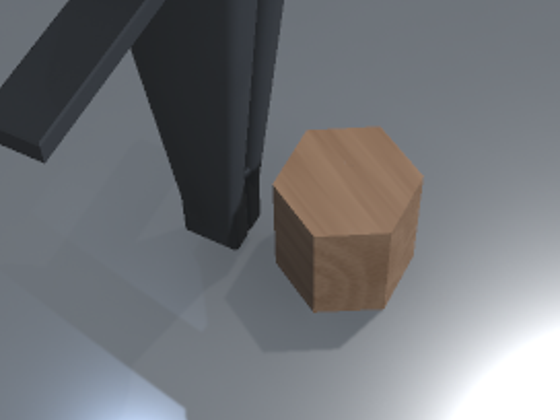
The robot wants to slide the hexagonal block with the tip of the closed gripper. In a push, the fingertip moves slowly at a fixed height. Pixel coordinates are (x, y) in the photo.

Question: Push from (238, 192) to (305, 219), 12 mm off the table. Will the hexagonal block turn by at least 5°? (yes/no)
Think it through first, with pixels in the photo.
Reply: In the photo, it goes mostly right.
The center of mass is at (346, 221). Projected to the push's height, it's at (345, 236).
The push's line passes through the center of mass.
Pushing right, through the center of mass, slides it with almost no turn.
Answer: no
